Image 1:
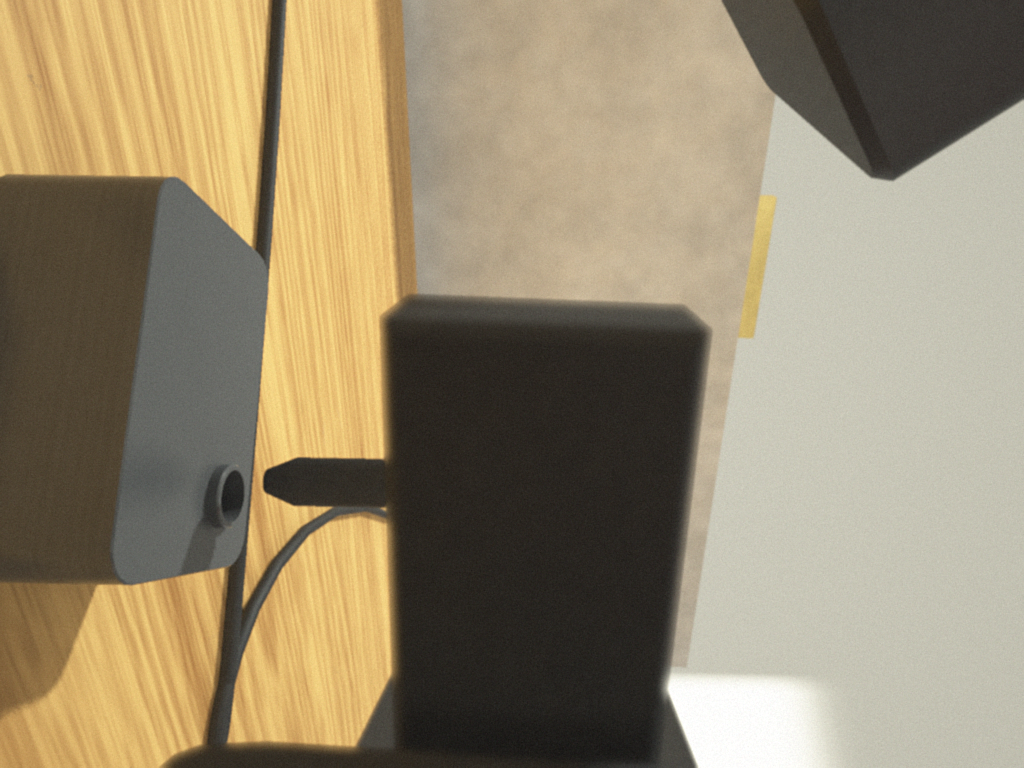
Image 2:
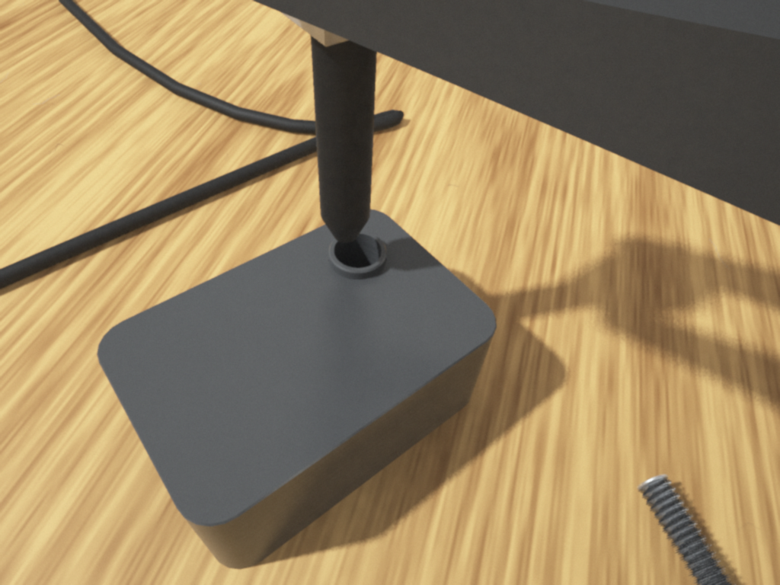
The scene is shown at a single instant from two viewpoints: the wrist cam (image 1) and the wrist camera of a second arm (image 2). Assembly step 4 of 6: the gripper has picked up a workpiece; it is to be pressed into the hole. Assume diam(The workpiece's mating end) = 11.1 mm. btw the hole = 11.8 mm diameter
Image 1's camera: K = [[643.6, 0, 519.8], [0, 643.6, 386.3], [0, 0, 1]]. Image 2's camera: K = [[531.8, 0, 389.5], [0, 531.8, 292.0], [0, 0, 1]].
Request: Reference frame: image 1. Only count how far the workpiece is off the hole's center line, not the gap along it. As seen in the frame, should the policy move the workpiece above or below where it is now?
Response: Below
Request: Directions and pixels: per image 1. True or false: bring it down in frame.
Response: True
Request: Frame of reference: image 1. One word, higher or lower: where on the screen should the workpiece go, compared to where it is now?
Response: lower
